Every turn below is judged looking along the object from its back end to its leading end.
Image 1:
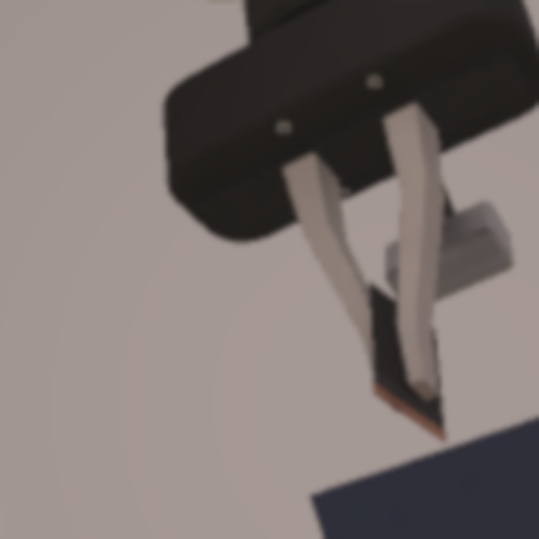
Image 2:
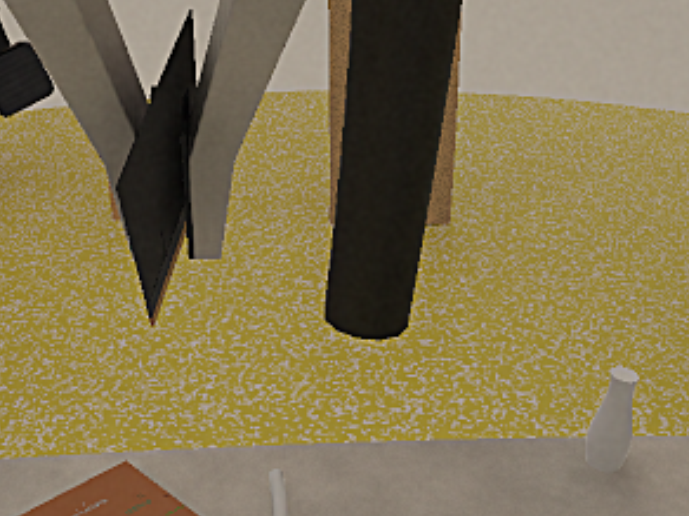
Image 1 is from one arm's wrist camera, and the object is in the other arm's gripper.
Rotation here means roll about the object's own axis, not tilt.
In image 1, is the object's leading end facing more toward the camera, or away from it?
Toward
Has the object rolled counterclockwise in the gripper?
No
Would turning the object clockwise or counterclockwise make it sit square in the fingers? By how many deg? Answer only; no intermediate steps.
16° counterclockwise
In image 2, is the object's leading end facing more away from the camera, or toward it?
Away
